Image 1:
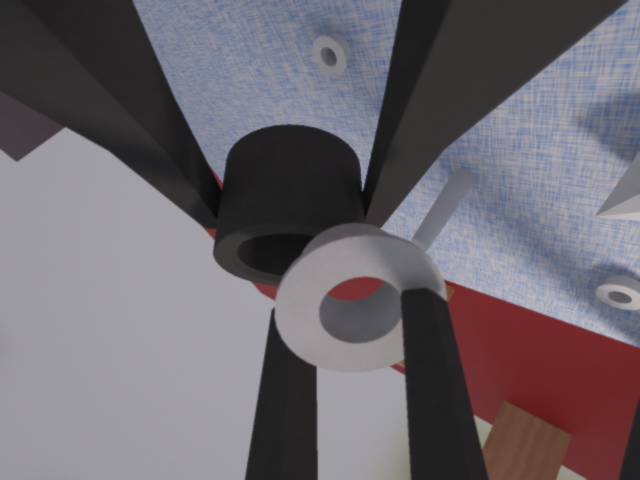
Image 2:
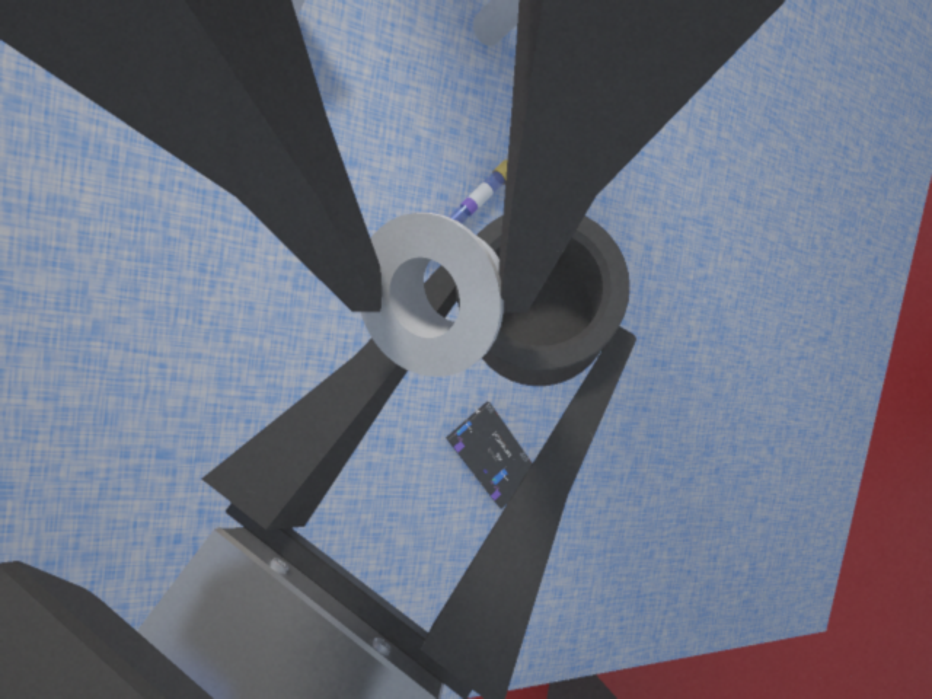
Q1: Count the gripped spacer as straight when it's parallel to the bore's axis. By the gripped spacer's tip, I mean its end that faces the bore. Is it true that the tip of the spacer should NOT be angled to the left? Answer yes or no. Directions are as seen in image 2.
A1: no
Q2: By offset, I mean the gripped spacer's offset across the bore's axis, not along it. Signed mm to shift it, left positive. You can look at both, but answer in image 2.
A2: -24 mm
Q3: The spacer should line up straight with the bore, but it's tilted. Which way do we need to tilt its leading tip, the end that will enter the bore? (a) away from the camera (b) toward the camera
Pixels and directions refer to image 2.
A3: b
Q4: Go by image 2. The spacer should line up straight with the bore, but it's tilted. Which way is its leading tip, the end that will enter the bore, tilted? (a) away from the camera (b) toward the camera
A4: a
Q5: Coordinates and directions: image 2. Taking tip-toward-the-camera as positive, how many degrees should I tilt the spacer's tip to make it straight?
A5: 26.0 degrees
